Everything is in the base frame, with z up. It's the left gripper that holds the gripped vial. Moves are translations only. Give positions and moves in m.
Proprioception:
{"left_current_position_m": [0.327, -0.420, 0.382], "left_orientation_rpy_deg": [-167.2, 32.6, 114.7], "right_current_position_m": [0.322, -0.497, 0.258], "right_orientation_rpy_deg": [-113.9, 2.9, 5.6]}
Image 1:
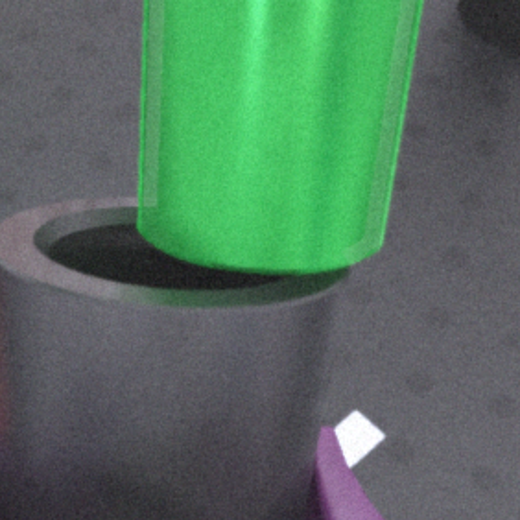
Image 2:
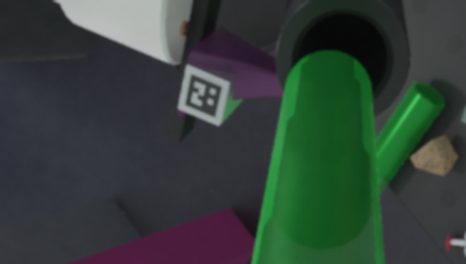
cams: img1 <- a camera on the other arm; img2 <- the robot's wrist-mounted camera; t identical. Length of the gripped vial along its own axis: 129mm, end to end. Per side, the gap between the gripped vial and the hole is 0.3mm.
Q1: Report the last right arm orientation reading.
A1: [-113.9, 2.9, 5.6]
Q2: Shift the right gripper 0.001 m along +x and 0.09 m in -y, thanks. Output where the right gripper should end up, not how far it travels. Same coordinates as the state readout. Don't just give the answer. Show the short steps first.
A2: Now at [0.322, -0.497, 0.258]
Move by [0.001, -0.090, 0.000]
x: 0.322 + 0.001 = 0.323
y: -0.497 - 0.090 = -0.587
z: 0.258 + 0.000 = 0.258
=> [0.323, -0.587, 0.258]
